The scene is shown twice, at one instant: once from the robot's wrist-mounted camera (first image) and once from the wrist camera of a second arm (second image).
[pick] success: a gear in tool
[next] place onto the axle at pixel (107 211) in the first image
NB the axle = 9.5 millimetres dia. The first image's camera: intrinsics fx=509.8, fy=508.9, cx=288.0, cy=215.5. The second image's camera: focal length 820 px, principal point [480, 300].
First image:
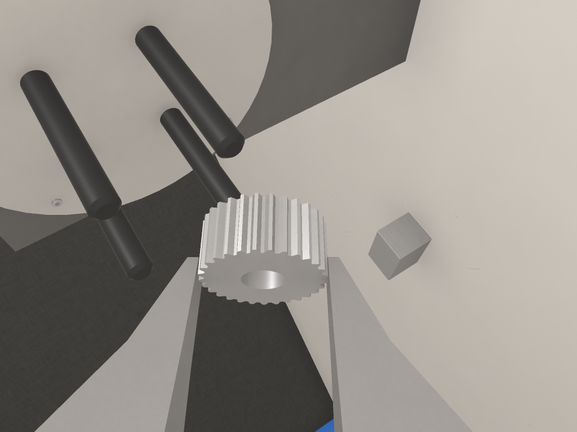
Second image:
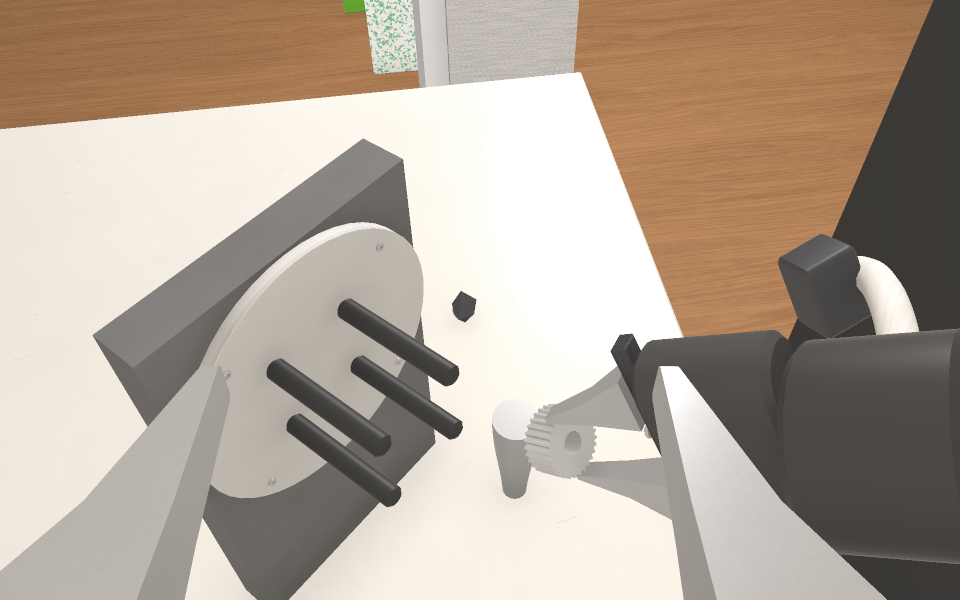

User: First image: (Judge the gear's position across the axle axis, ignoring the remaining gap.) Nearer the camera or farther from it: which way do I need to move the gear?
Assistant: Farther from it.
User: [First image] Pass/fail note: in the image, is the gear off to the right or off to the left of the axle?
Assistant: Off to the right
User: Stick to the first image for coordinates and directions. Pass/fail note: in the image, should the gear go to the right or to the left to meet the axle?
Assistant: To the left
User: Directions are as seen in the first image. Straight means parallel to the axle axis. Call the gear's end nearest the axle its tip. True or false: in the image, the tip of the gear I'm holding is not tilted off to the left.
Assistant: True
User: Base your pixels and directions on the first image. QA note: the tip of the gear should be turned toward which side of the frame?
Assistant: Left
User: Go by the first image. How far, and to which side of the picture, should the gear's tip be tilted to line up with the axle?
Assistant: 33° to the left
